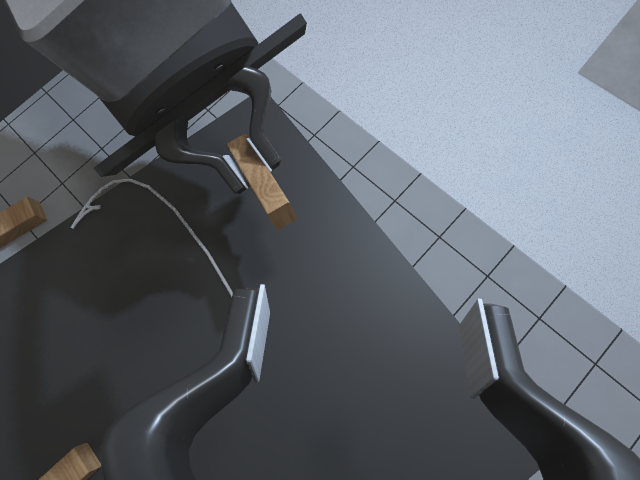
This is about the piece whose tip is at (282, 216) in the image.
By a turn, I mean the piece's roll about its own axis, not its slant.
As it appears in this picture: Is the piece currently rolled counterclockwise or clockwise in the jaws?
clockwise

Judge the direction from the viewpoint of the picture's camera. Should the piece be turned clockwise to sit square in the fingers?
no

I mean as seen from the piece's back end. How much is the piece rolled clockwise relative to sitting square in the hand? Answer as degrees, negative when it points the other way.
-9
